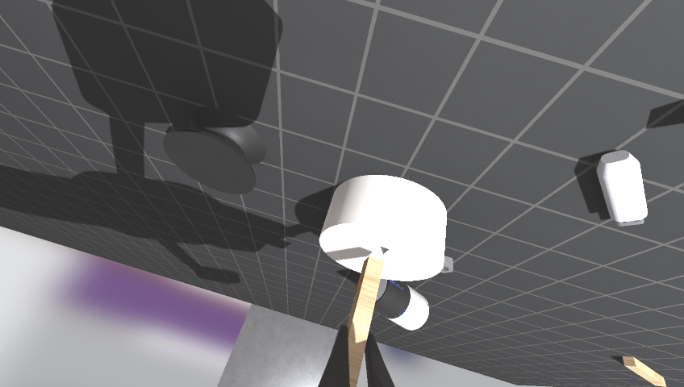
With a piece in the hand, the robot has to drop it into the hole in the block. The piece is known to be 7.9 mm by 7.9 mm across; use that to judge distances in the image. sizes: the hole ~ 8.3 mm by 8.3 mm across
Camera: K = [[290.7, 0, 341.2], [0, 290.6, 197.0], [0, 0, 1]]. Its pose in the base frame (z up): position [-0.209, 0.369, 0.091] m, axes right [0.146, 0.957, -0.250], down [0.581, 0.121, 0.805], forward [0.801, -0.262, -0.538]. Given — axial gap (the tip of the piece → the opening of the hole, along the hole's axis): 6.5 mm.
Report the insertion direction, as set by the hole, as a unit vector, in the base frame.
[0.00, 0.00, -1.00]

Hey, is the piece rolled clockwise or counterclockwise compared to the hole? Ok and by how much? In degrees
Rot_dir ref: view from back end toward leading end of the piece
Hard to tell from this view: somewhere between 11 degrees clockwise and 19 degrees counterclockwise. I'd look again from closer, or from another side.

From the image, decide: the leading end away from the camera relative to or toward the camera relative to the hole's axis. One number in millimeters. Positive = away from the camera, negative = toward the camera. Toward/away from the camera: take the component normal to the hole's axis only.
+0.7

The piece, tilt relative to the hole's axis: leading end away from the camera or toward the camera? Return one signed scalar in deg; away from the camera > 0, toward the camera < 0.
+2

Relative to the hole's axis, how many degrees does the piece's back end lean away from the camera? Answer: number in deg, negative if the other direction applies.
-2

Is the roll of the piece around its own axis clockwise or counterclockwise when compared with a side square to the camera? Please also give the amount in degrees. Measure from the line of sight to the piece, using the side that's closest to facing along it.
Can't tell exactly from this view: somewhere between 36 degrees clockwise and 7 degrees clockwise. I'd look again from closer, or from another side.

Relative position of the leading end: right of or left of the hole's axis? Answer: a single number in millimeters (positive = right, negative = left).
-1.0

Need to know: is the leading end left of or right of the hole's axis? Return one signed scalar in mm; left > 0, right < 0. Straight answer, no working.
+1.0

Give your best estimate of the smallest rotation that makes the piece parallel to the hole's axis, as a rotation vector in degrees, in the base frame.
[-2, 2, 0]

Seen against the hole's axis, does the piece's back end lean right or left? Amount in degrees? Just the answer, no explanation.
left, 2 degrees

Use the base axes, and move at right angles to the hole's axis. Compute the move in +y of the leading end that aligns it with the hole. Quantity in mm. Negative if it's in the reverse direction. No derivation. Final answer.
+1.1
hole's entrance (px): (378, 249)
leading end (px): (374, 261)
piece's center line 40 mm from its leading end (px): (352, 347)
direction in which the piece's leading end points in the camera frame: [0.28, -0.78, 0.56]
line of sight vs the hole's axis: 65 degrees
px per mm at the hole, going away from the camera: 0.8
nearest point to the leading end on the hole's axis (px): (376, 261)
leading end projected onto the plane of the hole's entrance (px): (376, 249)
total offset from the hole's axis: 1.2 mm
